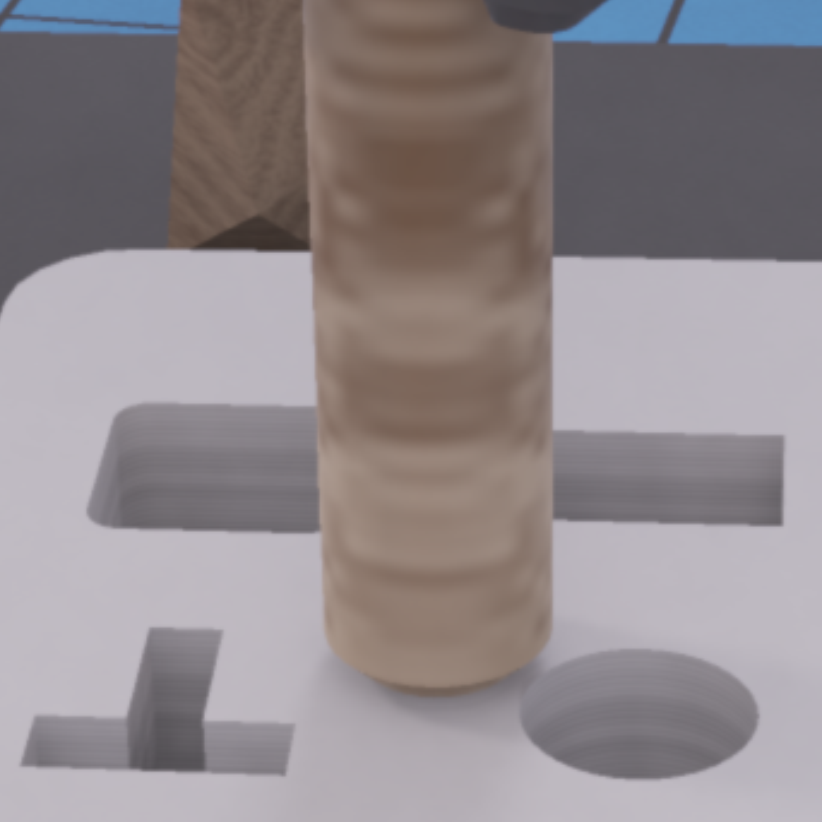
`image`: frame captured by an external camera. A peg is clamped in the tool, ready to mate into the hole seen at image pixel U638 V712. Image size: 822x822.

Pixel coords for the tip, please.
(438, 654)
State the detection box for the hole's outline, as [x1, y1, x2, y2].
[519, 649, 758, 779]
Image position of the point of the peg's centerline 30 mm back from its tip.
(430, 177)
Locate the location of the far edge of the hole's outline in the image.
(636, 648)
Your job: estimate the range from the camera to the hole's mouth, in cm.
22.8 cm
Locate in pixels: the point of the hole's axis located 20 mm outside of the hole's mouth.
(642, 396)
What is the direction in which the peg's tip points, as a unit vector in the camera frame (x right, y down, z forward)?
[0.04, 0.86, 0.51]
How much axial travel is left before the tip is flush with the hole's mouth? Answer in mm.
0 mm
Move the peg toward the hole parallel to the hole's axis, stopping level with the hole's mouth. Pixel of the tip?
(438, 656)
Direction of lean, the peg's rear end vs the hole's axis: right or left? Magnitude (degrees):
0 degrees
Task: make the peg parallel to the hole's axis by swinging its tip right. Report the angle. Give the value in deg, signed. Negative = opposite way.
0
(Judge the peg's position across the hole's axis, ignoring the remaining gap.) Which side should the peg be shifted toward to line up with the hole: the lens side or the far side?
the lens side
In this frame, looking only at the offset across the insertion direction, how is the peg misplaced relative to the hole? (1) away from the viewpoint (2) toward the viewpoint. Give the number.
1
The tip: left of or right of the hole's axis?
Left
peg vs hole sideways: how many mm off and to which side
11 mm, left
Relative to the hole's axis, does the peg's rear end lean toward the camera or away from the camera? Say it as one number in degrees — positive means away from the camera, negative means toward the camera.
0
